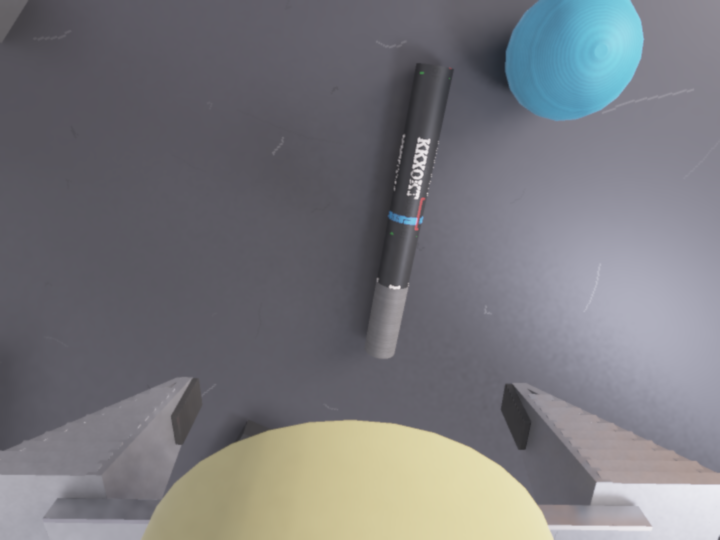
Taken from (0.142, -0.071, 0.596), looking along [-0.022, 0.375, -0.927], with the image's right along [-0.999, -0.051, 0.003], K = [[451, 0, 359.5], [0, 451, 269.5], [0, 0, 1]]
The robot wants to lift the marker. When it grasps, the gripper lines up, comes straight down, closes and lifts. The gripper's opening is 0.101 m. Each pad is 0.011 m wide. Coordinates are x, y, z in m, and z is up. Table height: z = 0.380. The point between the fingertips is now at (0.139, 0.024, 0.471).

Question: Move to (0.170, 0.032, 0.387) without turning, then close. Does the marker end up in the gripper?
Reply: No.

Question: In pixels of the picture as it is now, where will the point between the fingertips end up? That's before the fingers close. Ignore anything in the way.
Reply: (294, 300)

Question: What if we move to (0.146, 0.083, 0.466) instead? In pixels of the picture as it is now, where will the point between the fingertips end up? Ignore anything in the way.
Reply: (328, 506)

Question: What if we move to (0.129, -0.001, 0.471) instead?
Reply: (389, 329)

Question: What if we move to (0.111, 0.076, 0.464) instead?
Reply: (419, 493)

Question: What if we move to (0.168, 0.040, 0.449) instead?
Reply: (278, 390)
